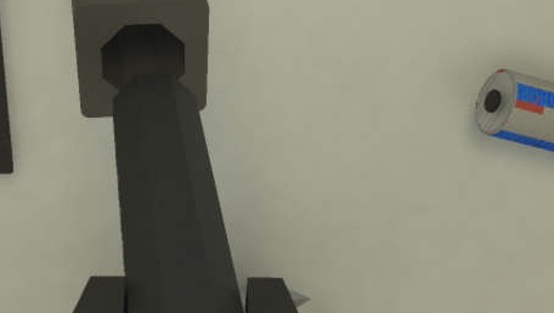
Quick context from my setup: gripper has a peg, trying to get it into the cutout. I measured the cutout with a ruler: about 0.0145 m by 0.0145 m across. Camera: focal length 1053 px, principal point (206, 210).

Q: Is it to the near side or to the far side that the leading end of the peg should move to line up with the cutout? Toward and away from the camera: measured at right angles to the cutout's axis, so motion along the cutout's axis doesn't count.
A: Near side
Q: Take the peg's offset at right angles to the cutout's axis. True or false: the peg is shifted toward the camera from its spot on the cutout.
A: False
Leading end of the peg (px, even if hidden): (154, 110)
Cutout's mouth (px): (143, 60)
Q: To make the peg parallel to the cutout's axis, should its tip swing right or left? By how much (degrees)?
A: 1 deg left
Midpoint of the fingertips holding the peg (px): (186, 291)
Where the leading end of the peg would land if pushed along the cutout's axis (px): (148, 79)
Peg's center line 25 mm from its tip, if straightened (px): (170, 202)
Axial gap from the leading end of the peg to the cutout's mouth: 10.0 mm
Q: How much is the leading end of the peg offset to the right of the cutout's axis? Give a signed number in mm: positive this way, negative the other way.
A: 0.3
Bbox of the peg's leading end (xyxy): [115, 75, 191, 143]
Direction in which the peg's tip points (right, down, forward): [-0.11, -0.54, 0.83]
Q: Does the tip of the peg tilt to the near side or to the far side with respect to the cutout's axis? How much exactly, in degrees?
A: 7 deg to the far side
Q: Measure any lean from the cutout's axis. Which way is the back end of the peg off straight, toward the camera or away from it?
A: Toward the camera, by 7°.
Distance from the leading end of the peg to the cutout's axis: 3.9 mm
